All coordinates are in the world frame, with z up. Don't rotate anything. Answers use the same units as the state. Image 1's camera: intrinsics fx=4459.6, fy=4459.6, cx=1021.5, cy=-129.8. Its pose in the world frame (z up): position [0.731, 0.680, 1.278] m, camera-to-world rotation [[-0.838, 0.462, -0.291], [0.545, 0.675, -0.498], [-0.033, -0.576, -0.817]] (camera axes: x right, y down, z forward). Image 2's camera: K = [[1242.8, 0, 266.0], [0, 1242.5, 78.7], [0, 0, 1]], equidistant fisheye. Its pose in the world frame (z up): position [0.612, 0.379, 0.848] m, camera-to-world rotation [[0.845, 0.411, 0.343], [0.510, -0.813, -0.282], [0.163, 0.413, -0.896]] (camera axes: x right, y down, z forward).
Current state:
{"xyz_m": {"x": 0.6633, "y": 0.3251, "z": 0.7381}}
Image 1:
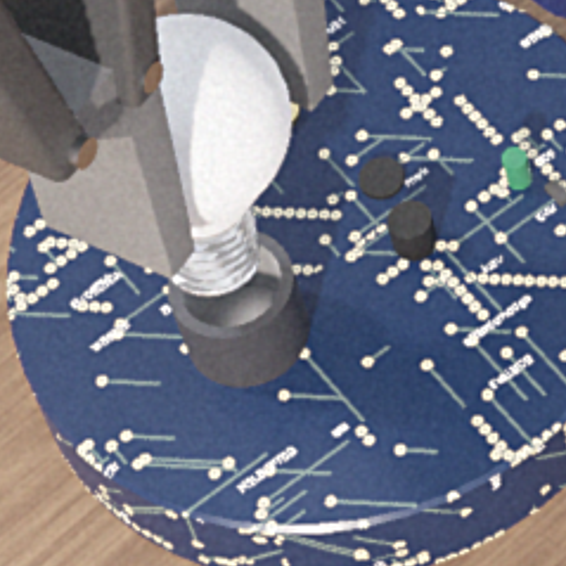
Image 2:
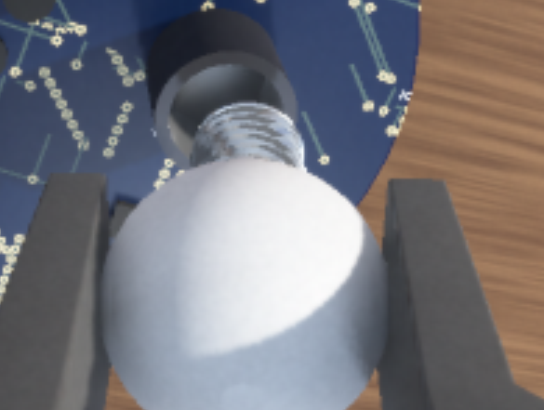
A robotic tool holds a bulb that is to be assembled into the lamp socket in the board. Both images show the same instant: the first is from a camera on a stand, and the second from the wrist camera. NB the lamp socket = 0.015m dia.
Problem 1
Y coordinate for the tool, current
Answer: 0.3251

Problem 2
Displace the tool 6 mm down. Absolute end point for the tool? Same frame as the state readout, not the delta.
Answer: {"x": 0.6633, "y": 0.3251, "z": 0.7321}

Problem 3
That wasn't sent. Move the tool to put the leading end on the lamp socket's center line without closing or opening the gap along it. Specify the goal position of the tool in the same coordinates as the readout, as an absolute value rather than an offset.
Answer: {"x": 0.6620, "y": 0.3244, "z": 0.7381}
